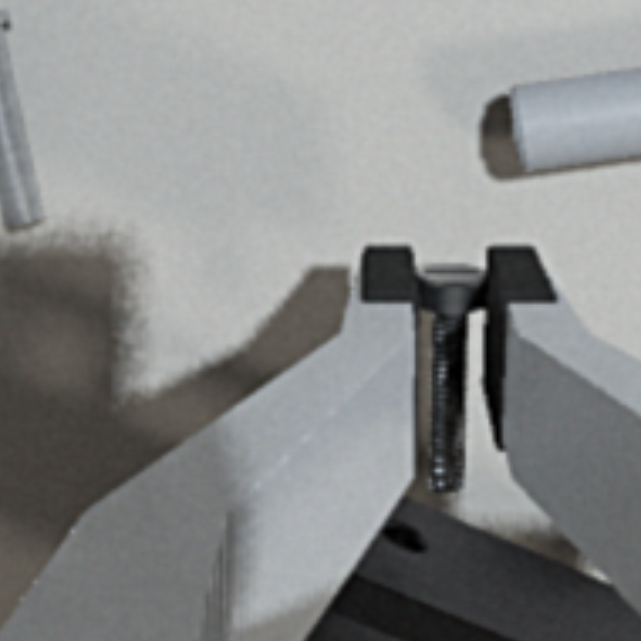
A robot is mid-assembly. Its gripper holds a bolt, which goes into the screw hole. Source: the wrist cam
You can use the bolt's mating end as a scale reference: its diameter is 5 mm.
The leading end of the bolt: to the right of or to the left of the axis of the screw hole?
right
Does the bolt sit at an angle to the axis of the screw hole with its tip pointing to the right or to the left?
right
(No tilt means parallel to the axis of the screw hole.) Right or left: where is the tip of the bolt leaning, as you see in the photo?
right
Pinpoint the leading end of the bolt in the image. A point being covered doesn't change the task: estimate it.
[446, 486]
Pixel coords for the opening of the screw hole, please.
[404, 536]
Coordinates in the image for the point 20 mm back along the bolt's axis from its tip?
[450, 347]
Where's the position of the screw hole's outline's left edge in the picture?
[384, 525]
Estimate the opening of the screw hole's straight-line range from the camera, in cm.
16.9 cm
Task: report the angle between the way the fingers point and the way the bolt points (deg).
90
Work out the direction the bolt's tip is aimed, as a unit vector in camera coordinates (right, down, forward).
[0.00, 0.95, 0.32]
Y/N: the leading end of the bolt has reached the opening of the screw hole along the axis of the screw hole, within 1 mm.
no
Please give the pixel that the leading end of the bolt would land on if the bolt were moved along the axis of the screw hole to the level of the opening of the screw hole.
[418, 537]
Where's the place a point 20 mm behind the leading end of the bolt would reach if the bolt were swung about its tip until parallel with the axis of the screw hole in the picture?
[514, 361]
